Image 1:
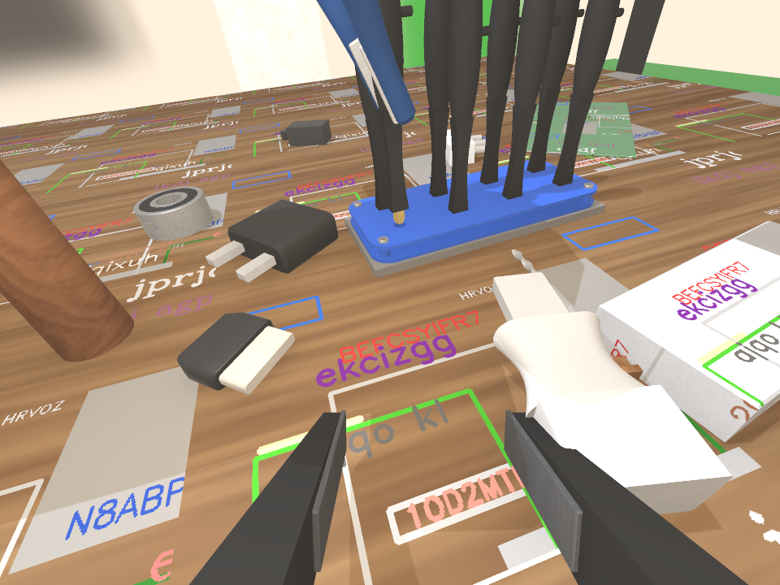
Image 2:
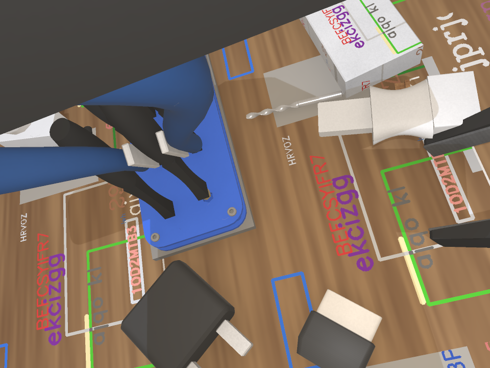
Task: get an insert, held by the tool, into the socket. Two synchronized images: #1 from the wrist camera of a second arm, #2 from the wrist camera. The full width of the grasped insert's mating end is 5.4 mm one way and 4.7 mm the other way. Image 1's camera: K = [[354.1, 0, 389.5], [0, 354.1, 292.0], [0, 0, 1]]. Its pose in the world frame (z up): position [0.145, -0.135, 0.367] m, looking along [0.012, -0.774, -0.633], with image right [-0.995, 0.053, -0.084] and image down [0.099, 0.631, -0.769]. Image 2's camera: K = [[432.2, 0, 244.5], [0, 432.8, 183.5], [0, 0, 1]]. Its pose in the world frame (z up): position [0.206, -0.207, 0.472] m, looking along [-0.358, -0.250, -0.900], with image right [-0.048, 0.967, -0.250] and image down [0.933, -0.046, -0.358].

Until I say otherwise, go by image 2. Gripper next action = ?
It's lined up and straight, so slide it straight in.
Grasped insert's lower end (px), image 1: (399, 222)
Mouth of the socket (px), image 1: (399, 224)
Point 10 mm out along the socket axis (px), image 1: (398, 204)
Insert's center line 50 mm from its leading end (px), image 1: (389, 96)
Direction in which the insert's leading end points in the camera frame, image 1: [0.09, 0.76, 0.64]
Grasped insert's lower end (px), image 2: (206, 196)
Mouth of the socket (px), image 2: (207, 197)
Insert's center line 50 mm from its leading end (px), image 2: (163, 151)
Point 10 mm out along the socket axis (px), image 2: (200, 189)
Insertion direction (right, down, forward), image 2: [0.25, 0.36, 0.90]
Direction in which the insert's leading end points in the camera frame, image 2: [0.24, 0.35, 0.90]
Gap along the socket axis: 1.3 mm
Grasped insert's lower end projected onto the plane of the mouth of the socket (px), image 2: (207, 197)
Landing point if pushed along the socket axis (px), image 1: (399, 224)
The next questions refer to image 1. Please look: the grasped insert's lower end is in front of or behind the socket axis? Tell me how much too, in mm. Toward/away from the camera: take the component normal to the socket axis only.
0.0 mm
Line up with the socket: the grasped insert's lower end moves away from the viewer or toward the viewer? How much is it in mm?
0.0 mm
